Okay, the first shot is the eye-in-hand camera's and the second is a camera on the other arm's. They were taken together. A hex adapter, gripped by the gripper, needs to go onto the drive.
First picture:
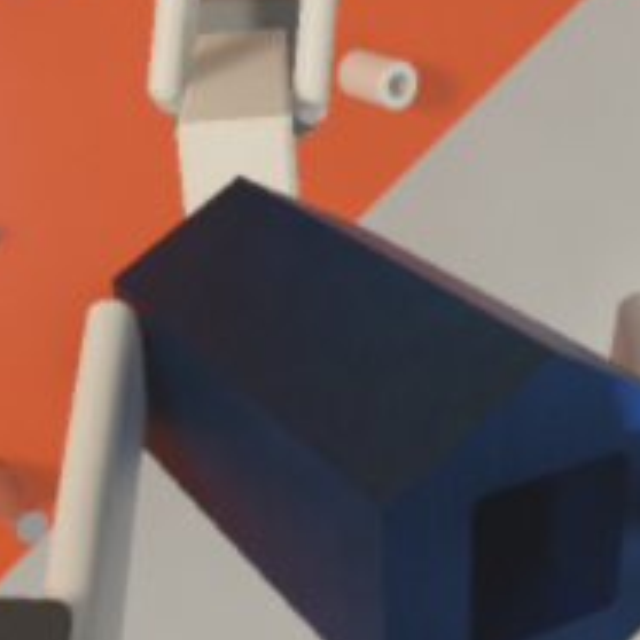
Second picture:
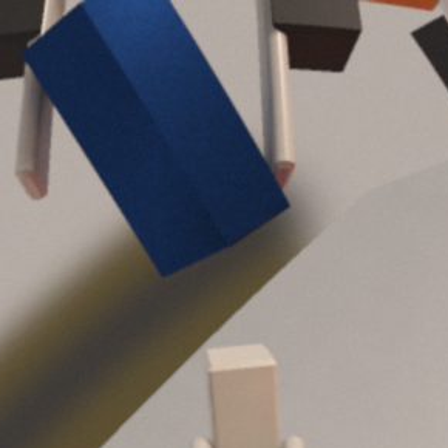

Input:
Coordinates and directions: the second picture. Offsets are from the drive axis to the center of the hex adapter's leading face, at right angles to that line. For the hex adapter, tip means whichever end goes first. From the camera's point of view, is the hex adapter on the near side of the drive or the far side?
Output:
The far side.
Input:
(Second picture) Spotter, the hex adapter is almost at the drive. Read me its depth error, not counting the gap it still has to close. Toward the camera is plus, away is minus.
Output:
-6.2 mm
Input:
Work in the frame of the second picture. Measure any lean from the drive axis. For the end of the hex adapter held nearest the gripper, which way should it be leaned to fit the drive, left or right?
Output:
right
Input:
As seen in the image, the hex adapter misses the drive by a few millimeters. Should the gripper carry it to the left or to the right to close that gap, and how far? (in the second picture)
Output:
To the right, 0.8 mm
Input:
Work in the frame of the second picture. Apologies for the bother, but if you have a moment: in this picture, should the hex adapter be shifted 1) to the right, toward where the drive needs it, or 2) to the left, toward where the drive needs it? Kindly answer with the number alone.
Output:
1
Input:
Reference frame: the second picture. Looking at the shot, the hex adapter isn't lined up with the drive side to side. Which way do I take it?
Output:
Right
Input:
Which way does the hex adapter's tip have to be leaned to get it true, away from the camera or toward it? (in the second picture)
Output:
Toward
